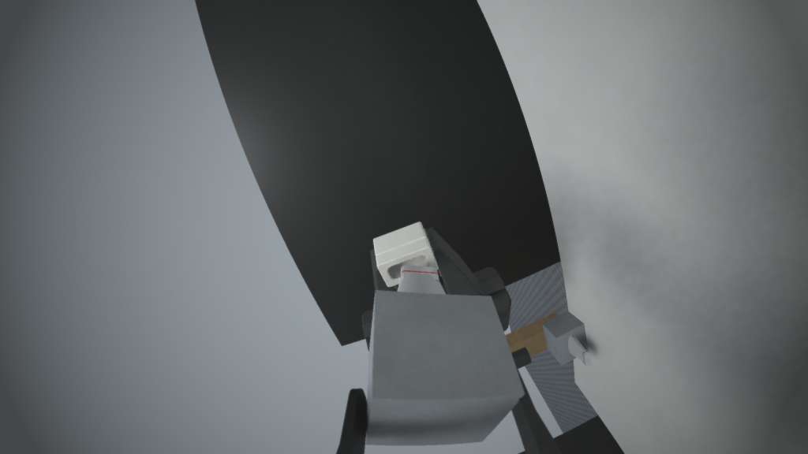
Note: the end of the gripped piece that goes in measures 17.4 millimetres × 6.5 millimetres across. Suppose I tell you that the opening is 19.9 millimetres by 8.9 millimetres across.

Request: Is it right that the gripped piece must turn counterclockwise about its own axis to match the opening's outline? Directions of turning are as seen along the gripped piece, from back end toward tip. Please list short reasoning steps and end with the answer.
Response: Across its tip, its midline runs from (401, 269) to (435, 272)
Matched to the opening, that would run from (402, 275) to (435, 266)
So it's rolled about 26° clockwise
Answer: Yes
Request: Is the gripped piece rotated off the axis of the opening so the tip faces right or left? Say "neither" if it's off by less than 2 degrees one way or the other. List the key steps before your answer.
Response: Tip at (418, 271)
50 mm back along its center line: (429, 356)
If it were straight, that would be at (445, 357)
The difference has a component of 14.8 px left
At about 2.74 px/mm, that's 14.8 / 2.74 = 5.4 mm
Its back end leans asin(5.4 / 50) = 6° that way, so its tip points right
Answer: Right
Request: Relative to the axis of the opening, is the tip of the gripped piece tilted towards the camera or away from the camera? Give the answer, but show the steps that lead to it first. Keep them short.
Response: Tip at (418, 271)
50 mm back along its center line: (429, 356)
If it were straight, that would be at (445, 357)
The difference has a component of 4.4 px towards the camera
At about 1.37 px/mm, that's 4.4 / 1.37 = 3.2 mm
Its back end leans asin(3.2 / 50) = 4° that way, so its tip points away from the camera
Answer: Away
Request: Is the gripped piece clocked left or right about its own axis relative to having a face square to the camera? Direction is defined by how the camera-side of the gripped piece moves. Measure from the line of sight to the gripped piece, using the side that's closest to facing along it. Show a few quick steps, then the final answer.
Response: Across its tip, its midline runs from (401, 269) to (435, 272)
Square to the camera, that would run from (401, 273) to (435, 268)
So it's rolled about 15° right
Answer: Right
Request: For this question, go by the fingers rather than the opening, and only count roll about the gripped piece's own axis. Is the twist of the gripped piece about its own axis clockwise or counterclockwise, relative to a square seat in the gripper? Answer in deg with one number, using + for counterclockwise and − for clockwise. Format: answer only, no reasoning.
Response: -17
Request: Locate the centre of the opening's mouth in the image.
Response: (408, 268)
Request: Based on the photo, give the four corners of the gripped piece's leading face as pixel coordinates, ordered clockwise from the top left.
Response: (402, 264), (436, 267), (434, 277), (400, 274)
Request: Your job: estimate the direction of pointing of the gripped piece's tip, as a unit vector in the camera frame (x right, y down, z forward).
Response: [-0.03, -0.50, 0.87]
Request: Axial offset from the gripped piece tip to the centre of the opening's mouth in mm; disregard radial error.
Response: 3.7 mm
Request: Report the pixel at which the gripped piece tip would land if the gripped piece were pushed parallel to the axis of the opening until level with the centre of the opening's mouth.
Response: (417, 266)
